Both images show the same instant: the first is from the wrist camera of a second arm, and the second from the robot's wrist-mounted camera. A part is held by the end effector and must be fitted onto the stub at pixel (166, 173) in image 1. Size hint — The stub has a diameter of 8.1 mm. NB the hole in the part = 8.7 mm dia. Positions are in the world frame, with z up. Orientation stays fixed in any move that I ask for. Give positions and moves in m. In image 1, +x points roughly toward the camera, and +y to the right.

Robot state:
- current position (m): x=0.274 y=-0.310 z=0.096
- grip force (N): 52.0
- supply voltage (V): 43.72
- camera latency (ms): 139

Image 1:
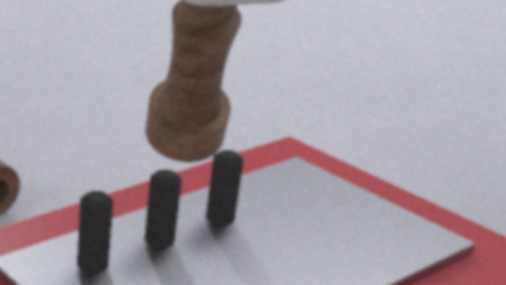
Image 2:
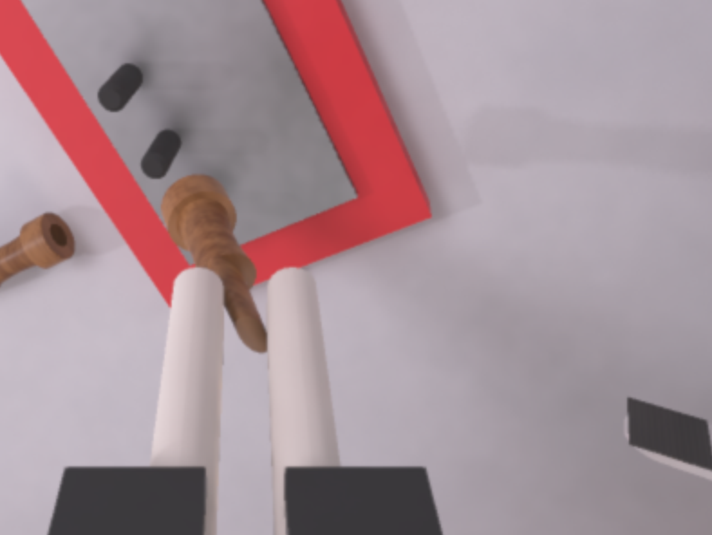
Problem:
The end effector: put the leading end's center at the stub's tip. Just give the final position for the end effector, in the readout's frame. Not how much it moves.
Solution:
x=0.259 y=-0.312 z=0.078
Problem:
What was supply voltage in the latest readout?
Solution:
43.72 V
